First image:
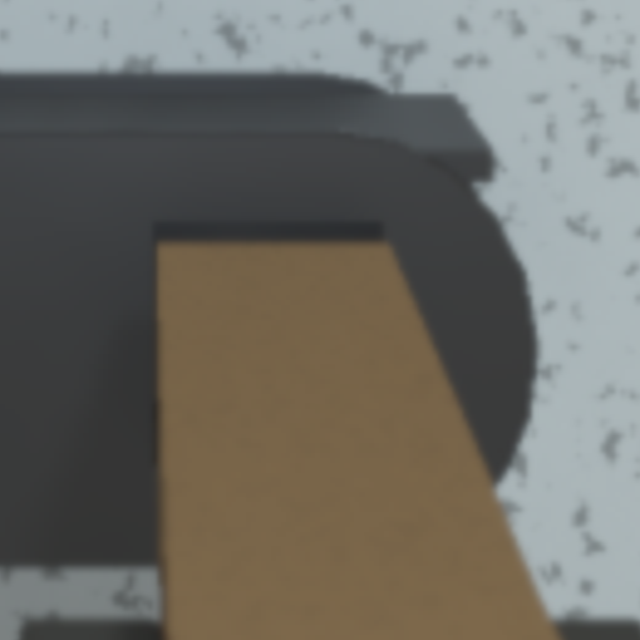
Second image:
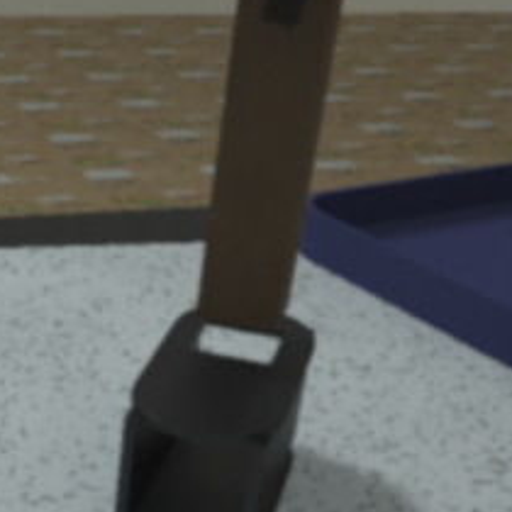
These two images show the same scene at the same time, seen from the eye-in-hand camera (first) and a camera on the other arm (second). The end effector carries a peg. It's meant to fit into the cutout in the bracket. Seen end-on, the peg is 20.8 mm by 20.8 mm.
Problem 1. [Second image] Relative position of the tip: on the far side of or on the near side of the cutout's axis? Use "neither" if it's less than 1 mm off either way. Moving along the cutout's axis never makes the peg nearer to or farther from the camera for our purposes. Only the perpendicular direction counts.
neither

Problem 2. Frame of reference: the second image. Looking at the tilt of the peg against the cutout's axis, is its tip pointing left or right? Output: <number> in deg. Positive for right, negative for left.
-0.1

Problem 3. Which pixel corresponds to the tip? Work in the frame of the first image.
[273, 366]

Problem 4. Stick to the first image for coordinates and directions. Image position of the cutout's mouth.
[268, 342]

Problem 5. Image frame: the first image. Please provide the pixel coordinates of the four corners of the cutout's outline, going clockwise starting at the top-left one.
[153, 222], [381, 222], [384, 464], [153, 464]

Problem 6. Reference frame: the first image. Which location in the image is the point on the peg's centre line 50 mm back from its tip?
[308, 550]

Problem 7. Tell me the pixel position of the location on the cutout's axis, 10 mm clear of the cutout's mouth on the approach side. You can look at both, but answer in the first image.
[273, 370]

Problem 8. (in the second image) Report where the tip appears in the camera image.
[242, 310]

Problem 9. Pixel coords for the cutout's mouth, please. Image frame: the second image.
[237, 339]

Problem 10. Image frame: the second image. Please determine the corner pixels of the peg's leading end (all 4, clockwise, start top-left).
[212, 289], [289, 303], [275, 333], [194, 317]

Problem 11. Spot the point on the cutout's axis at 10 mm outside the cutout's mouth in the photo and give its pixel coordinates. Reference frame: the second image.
[243, 304]

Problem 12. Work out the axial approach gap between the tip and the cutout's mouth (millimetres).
8 mm

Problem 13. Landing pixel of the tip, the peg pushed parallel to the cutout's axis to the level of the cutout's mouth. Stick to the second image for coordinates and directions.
[238, 339]

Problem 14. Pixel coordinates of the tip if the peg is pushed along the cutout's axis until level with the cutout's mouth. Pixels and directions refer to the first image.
[269, 343]
